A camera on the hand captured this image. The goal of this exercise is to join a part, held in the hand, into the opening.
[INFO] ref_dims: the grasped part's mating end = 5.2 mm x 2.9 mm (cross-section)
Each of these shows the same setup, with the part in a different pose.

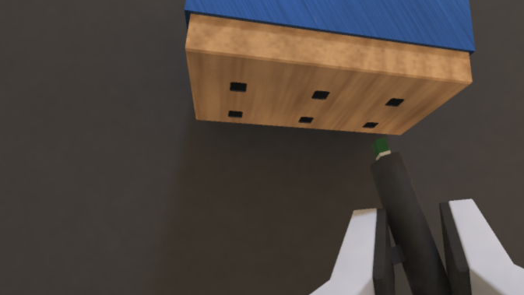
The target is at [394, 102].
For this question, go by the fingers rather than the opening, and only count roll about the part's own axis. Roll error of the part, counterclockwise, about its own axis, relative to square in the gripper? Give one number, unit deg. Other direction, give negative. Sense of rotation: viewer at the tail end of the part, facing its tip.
-17

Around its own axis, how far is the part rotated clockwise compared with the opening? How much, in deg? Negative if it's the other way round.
-7

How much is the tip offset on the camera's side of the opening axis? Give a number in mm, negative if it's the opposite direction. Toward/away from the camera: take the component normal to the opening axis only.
0

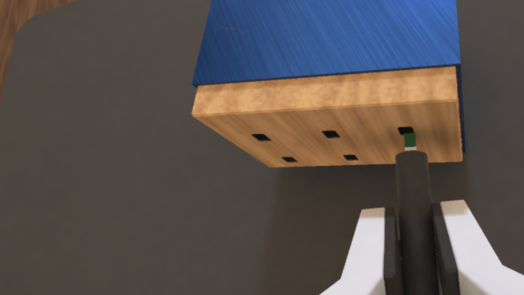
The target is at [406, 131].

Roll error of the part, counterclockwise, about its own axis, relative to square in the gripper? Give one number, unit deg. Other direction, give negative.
1

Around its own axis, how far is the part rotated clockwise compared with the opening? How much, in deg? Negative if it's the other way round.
6

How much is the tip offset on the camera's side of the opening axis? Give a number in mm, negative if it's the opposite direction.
-1

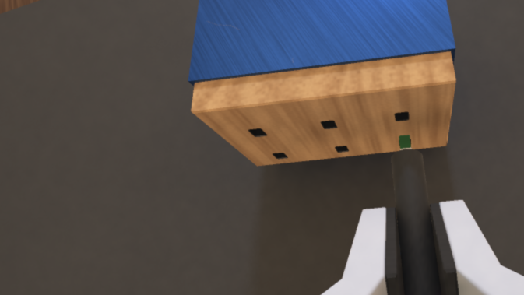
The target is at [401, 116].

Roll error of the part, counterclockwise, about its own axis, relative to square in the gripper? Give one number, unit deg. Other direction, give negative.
0

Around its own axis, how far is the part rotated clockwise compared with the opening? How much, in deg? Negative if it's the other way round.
0

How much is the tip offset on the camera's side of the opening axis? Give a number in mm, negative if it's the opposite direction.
0

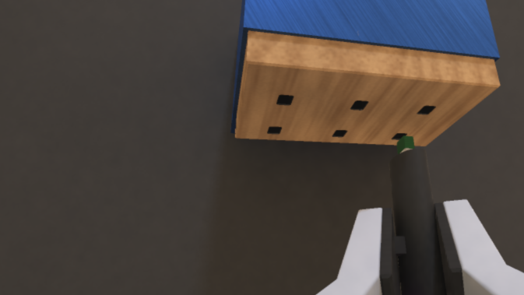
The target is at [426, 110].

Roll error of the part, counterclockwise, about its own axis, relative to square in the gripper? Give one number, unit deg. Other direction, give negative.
-26

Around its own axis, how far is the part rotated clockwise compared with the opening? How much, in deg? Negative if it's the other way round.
2

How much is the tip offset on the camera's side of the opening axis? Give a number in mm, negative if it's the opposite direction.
5

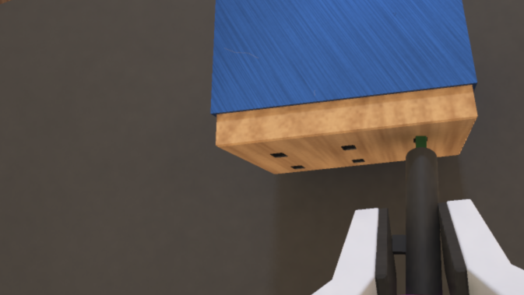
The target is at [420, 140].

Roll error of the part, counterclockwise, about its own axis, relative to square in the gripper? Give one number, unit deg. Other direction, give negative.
-1

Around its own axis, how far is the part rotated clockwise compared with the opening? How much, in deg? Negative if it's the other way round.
0

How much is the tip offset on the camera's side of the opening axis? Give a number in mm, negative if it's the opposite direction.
4

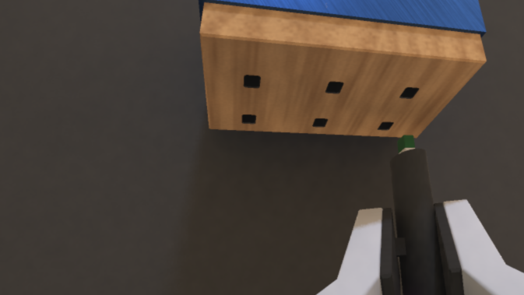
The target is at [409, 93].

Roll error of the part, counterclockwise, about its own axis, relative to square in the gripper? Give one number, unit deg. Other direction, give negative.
-24

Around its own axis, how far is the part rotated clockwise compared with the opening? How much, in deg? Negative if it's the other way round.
1

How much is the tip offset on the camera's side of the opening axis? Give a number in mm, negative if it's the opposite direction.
-6

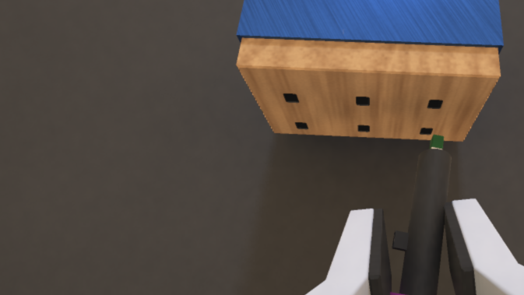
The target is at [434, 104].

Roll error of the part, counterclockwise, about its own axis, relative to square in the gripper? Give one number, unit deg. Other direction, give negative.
-8

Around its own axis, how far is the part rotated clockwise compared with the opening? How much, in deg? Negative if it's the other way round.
1

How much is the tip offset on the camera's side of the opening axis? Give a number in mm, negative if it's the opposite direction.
2

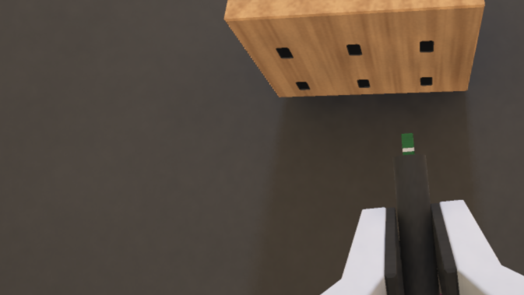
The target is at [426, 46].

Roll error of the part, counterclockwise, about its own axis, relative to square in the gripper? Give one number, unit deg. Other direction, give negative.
1

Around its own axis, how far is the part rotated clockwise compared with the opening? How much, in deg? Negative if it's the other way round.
0

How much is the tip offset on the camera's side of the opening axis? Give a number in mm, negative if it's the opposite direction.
0
